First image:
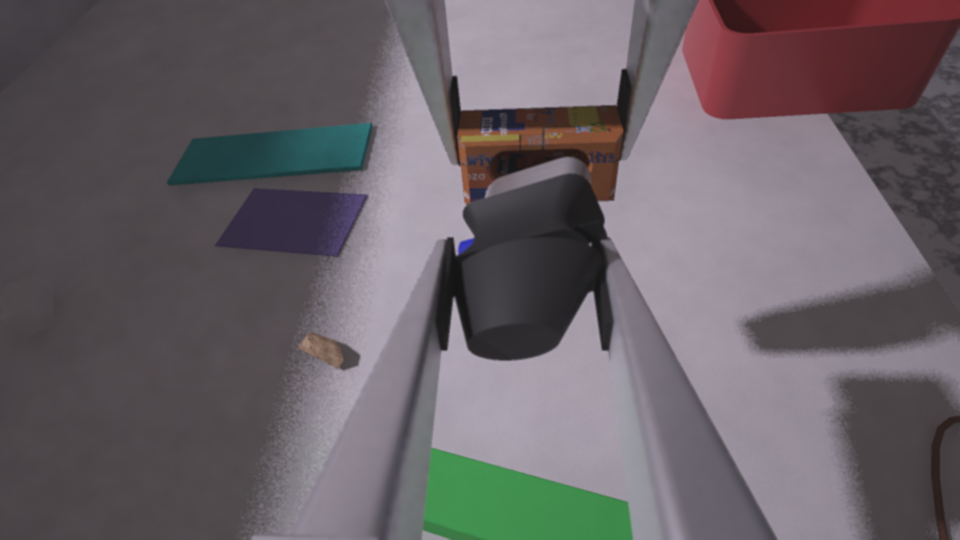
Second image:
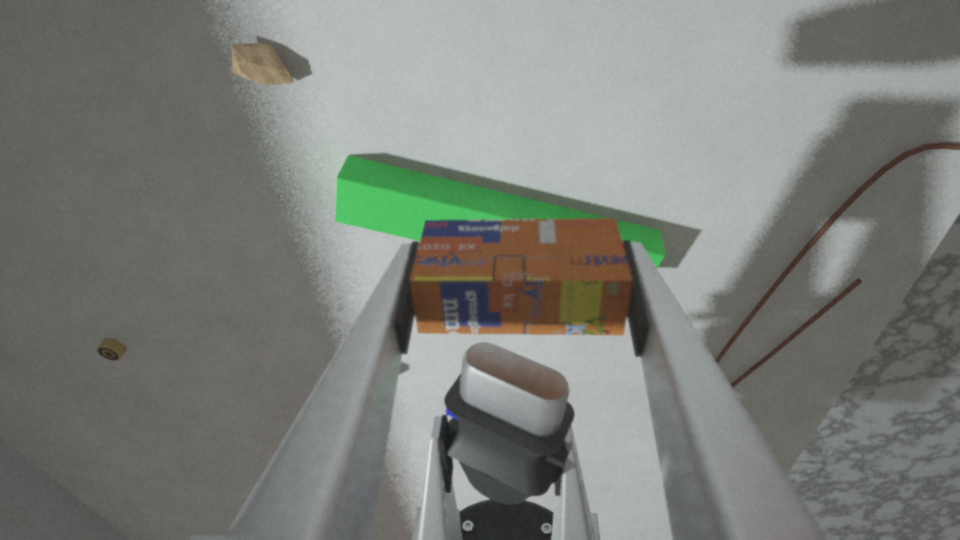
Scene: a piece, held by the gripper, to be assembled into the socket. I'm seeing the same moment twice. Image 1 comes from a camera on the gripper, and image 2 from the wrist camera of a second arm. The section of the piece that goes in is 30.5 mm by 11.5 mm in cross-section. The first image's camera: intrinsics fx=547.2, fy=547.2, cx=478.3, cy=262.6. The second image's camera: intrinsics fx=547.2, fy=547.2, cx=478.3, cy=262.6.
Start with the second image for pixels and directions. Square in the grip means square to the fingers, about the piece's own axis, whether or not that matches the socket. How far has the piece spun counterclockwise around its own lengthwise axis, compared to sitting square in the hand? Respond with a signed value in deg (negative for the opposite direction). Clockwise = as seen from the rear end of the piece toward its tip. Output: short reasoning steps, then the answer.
Across its tip, its midline runs from [468, 349] to [566, 391]
Square in the fingers, that would run from [462, 364] to [569, 374]
So it's rolled about 23° counterclockwise
Final answer: 23
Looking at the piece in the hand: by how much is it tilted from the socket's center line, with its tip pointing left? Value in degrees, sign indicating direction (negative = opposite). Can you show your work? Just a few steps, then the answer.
Tip at [515, 369]
50 mm back along its center line: [497, 472]
If it were straight, that would be at [516, 477]
The difference has a component of 18.8 px left
At about 3.12 px/mm, that's 18.8 / 3.12 = 6.0 mm
Its rear end leans asin(6.0 / 50) = 7° that way, so its tip points right
Final answer: -7
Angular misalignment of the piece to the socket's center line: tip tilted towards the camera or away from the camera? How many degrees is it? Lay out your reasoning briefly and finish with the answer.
Tip at [515, 369]
50 mm back along its center line: [497, 472]
If it were straight, that would be at [516, 477]
The difference has a component of 3.3 px away from the camera
At about 2.82 px/mm, that's 3.3 / 2.82 = 1.2 mm
Its rear end leans asin(1.2 / 50) = 1° that way, so its tip points towards the camera
Final answer: towards, 1°
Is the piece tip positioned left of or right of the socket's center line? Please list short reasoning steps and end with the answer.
Tip at [515, 369], socket at [519, 312]
Gap along the axis ≈ 15.7 mm
Pushed straight in, it lands at [515, 326]
Its miss has a component of 4.5 px left
Scale that way ≈ 3.96 px/mm
Offset = 4.5 / 3.96 = 1.1 mm
Final answer: left
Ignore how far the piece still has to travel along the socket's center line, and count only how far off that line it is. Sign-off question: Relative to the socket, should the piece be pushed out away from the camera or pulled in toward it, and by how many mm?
Out away from the camera, 5.2 mm
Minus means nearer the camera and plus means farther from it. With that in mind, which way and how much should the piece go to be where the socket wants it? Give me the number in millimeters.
+5.2 mm
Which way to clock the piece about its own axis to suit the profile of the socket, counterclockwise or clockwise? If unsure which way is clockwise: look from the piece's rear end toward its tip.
clockwise
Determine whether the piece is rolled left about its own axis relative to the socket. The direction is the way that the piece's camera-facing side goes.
yes
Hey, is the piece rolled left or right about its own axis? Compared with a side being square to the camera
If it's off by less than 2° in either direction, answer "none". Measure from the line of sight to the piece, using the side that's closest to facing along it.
left
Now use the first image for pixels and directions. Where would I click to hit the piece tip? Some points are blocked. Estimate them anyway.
[537, 183]
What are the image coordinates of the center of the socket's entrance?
[539, 167]
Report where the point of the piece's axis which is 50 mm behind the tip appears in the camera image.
[516, 320]
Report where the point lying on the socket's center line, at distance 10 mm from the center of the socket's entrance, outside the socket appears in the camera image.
[540, 186]
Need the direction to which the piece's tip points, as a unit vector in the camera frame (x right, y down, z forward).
[0.17, -0.70, 0.70]
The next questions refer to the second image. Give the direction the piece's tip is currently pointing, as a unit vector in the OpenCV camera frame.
[0.07, -0.79, -0.61]
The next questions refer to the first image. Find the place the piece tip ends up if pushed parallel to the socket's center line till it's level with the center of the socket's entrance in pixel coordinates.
[536, 153]
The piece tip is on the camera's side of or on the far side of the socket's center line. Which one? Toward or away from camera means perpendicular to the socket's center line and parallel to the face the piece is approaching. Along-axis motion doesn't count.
camera's side
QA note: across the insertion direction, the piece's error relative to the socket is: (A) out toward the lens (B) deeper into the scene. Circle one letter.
A
